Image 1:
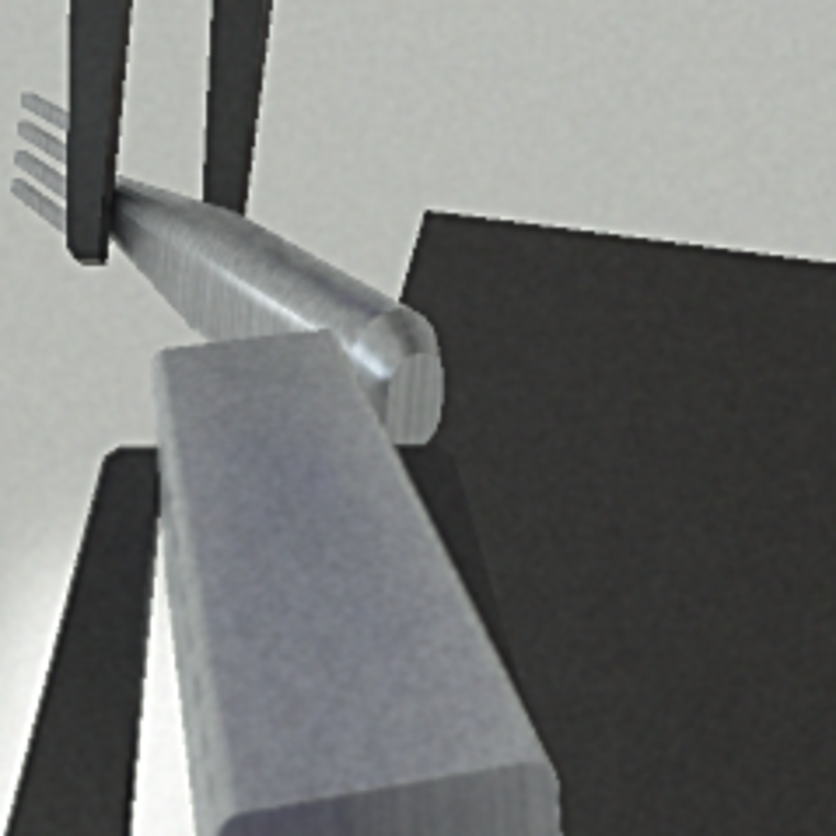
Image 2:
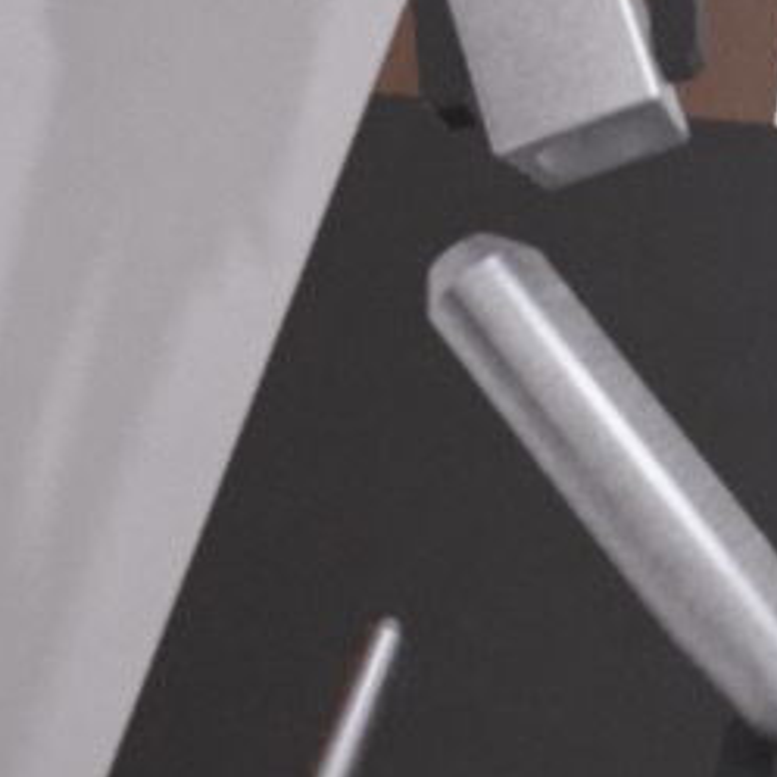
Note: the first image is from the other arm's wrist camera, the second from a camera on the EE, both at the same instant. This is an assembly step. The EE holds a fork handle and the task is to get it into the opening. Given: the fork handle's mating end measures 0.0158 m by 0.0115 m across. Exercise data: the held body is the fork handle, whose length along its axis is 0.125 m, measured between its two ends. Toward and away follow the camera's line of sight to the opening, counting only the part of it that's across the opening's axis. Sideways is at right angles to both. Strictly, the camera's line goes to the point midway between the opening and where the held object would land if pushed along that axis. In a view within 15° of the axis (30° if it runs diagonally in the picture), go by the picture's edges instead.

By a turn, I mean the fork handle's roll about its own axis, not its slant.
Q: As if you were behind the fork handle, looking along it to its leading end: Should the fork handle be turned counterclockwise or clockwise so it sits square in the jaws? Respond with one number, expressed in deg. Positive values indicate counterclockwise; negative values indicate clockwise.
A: -10.7

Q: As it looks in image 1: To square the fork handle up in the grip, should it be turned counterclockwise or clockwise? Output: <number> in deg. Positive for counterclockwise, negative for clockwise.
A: 10.7

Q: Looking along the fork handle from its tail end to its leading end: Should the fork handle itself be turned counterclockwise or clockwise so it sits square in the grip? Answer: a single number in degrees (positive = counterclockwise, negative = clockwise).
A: -10.7

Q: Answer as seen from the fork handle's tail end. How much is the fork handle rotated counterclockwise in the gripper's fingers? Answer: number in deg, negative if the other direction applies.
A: 10.7
